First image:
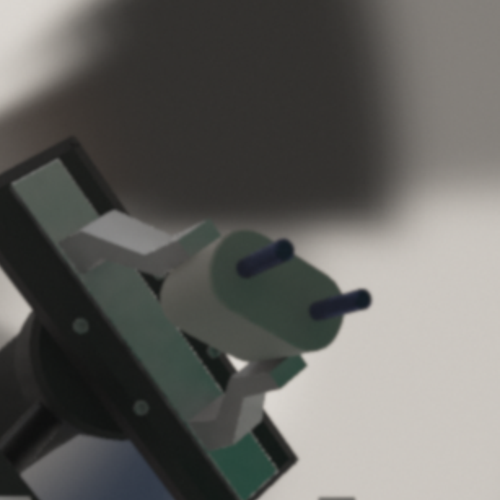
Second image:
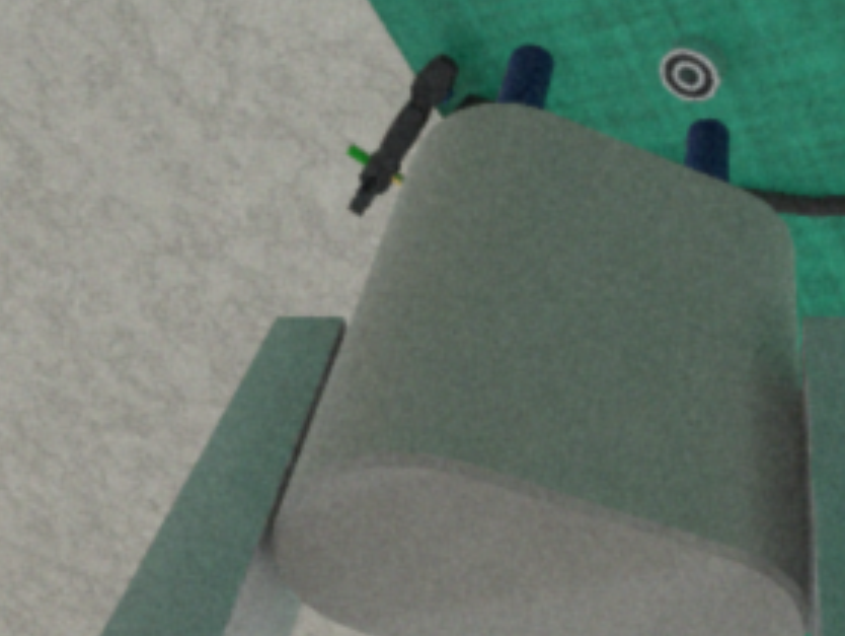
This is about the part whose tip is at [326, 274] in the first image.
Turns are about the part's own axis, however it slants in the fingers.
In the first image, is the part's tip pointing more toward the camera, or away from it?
Toward

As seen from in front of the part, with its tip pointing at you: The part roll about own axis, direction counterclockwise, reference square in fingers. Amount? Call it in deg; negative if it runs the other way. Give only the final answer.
28
